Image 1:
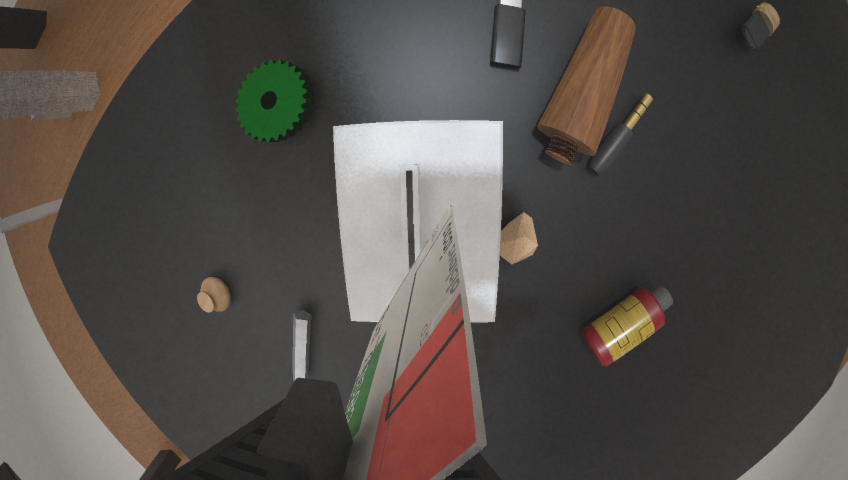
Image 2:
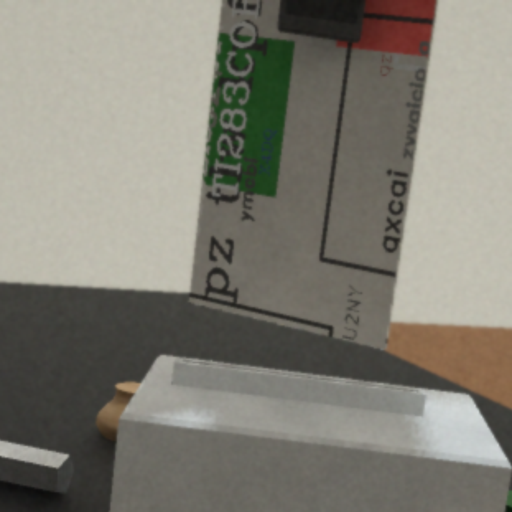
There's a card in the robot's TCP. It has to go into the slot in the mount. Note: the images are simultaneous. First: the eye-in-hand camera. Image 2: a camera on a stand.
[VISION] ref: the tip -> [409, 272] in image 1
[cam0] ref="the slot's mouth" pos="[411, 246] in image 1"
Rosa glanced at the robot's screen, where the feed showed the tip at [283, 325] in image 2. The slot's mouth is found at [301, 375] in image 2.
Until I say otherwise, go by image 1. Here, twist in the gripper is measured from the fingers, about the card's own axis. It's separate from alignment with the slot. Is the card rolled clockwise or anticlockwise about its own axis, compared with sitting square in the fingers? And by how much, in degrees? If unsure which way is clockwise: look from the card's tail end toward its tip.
31° clockwise
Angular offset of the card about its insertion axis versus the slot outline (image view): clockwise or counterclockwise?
clockwise
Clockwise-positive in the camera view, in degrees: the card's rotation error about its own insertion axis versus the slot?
31°
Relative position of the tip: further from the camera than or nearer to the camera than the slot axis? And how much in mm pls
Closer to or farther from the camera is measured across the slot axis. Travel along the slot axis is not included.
5.4 mm further
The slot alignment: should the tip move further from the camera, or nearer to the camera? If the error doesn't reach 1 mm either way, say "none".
Nearer
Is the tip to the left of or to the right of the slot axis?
Right
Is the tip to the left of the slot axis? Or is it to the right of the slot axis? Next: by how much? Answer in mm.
1.9 mm right
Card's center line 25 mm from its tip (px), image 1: [400, 307]
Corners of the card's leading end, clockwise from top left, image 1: [447, 207], [449, 209], [378, 326], [375, 325]
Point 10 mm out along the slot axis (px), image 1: [408, 255]
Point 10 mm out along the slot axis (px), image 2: [306, 333]
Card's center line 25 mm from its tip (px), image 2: [297, 217]
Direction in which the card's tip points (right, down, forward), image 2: [-0.14, 0.96, 0.22]
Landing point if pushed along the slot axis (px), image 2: [277, 372]
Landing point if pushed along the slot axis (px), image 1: [412, 260]
